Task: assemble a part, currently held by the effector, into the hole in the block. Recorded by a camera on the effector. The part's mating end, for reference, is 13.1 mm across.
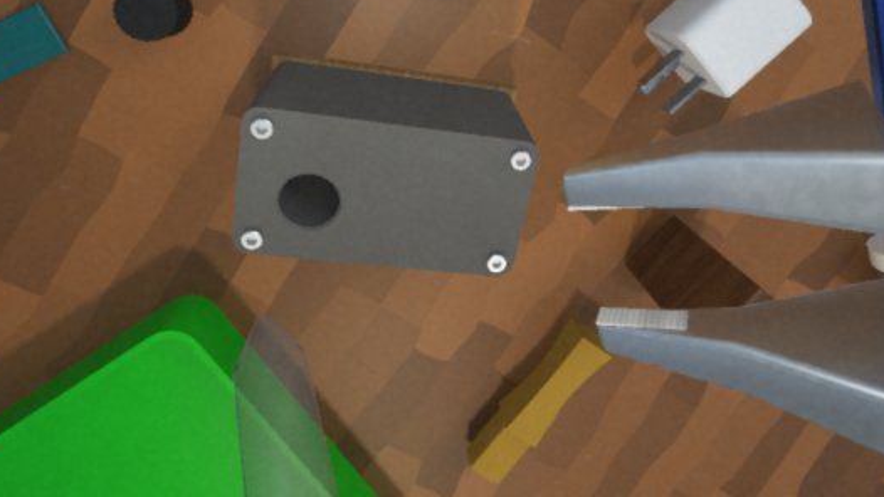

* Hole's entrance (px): (308, 202)
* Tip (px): (263, 320)
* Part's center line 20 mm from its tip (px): (276, 406)
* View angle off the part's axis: 46.4 degrees
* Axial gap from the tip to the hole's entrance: 45 mm
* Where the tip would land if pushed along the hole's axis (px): (298, 204)
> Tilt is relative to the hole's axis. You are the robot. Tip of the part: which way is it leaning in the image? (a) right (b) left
b
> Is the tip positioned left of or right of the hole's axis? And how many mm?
2 mm left
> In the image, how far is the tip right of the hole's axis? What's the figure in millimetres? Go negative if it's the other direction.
-2
